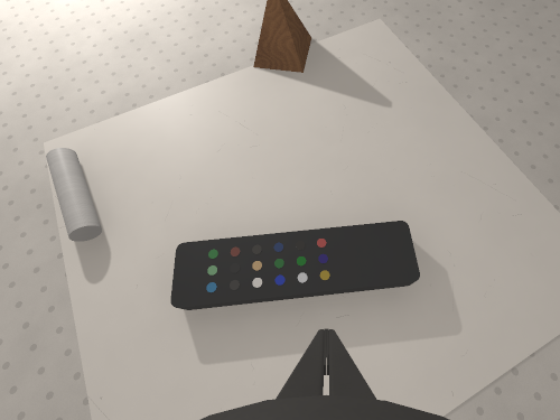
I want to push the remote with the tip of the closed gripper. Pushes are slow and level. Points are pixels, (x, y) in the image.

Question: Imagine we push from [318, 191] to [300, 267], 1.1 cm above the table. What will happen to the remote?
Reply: It slides, and turns clockwise by about 10° (seen from above).
